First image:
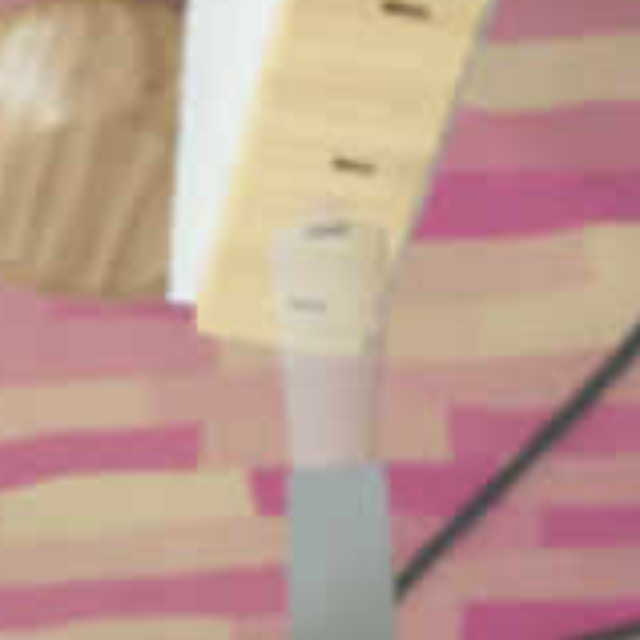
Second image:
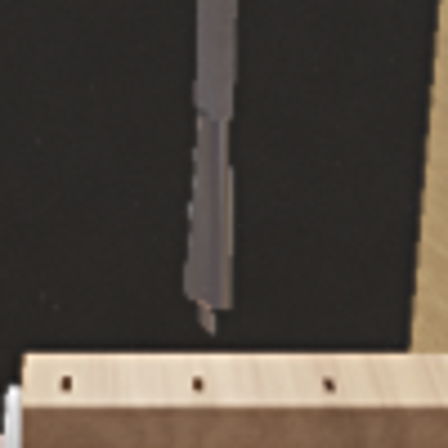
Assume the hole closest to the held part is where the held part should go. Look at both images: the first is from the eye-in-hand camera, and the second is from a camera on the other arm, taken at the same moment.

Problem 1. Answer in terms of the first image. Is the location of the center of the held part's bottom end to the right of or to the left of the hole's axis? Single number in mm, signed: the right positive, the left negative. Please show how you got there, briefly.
Tip at [326, 201], hole at [355, 166]
Gap along the axis ≈ 7.6 mm
Pushed straight in, it lands at [325, 151]
Its miss has a component of 29.8 px to the left
Scale that way ≈ 9.97 px/mm
Offset = 29.8 / 9.97 = 3.0 mm
Answer: -3.0

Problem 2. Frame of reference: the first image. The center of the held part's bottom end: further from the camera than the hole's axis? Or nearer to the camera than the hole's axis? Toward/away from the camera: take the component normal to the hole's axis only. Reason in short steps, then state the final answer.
The first image: tip at [326, 201], hole at [355, 166]
The second image: tip at [207, 329], hole at [198, 384]
Let g be the gap along the axis, d the offset away from the first image's camera, and s the offset to the right in the first image
s ≈ -3.0 mm
In the first image it looks 3.2 mm out along the axis: 0.64 g + 0.77 d + 0.01 s = 3.2
In the second image it looks 8.4 mm out along the axis: 0.89 g - 0.15 d - 0.42 s = 8.4
Solving: g = 7.7 mm, d = -2.2 mm
Answer: nearer

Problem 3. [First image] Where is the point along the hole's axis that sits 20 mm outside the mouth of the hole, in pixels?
[363, 306]

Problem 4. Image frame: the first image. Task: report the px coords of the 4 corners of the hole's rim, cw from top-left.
[333, 157], [381, 165], [377, 176], [330, 168]

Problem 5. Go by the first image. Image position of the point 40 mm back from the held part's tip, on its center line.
[339, 534]

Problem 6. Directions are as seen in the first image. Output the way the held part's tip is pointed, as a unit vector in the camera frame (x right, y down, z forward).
[0.00, -0.57, 0.82]

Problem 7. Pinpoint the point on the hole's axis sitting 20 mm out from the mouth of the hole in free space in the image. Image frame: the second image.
[201, 262]

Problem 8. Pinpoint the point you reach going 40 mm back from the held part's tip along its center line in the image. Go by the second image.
[215, 73]

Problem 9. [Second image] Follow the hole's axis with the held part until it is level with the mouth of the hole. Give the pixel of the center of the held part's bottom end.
[205, 374]

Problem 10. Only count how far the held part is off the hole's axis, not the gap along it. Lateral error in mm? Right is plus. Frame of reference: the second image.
1.1 mm

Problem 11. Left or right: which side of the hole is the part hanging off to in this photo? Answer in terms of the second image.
right
